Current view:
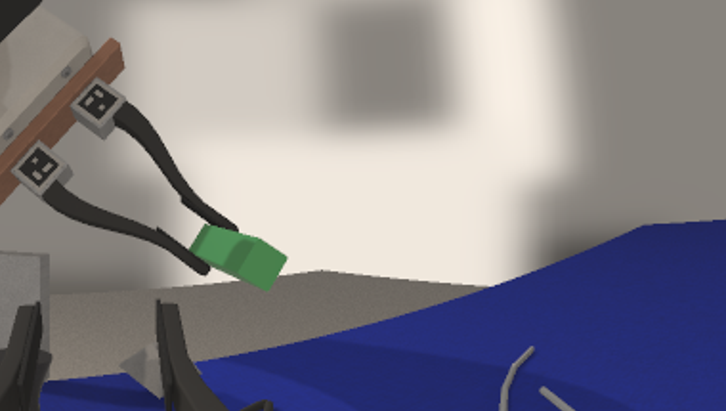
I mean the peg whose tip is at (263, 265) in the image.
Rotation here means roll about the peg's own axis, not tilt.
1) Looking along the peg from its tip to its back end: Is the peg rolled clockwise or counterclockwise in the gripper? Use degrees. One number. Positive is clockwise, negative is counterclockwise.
-8
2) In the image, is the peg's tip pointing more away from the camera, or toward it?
Toward
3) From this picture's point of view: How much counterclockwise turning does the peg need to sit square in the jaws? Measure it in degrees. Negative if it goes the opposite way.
-8
